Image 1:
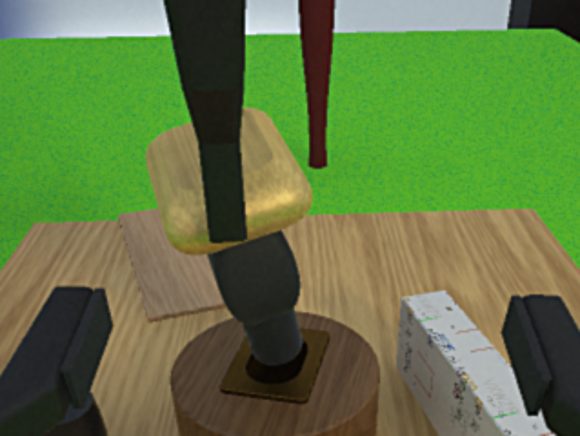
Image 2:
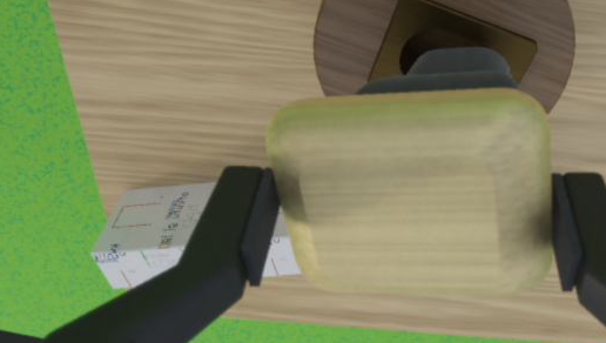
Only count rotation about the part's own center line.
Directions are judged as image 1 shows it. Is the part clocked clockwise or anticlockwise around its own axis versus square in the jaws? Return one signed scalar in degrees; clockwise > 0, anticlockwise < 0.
-8
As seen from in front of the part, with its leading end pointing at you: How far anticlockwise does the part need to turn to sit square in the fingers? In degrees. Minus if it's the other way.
8
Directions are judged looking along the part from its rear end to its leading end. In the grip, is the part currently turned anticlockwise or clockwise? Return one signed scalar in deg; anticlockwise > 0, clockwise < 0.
8
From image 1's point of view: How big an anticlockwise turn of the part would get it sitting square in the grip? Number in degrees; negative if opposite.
-8
